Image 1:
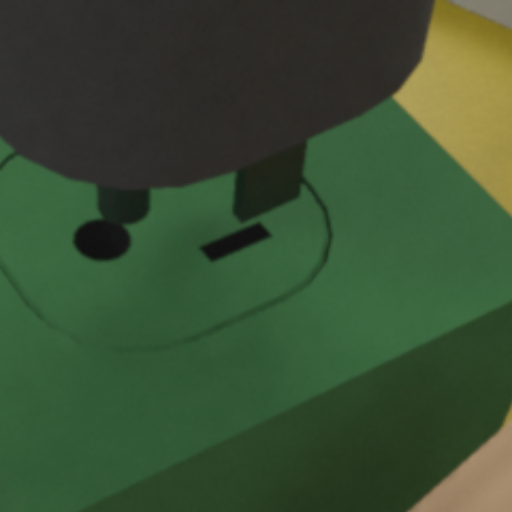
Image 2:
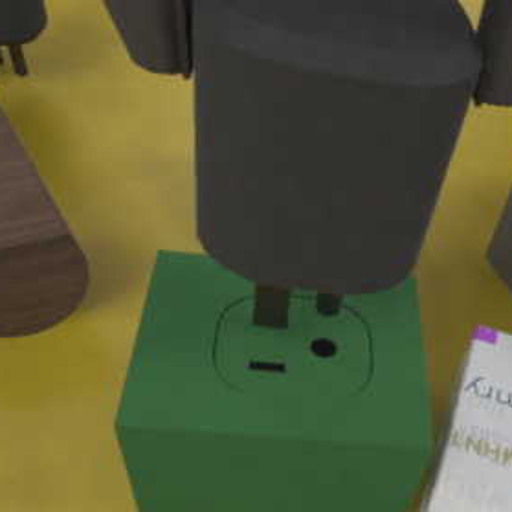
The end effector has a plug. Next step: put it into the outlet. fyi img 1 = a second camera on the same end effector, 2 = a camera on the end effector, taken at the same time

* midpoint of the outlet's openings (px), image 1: (155, 218)
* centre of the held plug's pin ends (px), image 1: (179, 184)
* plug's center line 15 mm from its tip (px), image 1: (184, 51)
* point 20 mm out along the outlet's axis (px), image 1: (165, 45)
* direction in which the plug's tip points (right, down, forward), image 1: [-0.03, 0.52, 0.86]
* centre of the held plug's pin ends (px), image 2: (297, 306)
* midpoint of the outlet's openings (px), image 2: (294, 345)
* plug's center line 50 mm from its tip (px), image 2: (341, 18)
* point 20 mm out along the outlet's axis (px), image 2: (302, 265)
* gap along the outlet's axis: 7.2 mm
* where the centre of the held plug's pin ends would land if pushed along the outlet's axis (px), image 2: (294, 332)
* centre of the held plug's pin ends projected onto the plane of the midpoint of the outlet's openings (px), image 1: (175, 241)
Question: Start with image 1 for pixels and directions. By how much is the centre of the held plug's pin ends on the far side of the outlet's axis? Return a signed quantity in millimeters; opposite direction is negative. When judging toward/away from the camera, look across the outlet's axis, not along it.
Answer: -2.8
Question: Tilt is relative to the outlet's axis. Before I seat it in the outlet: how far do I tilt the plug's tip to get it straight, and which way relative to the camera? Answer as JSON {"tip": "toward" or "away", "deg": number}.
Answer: {"tip": "toward", "deg": 2}
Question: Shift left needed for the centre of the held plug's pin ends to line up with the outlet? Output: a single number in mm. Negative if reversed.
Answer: 2.1
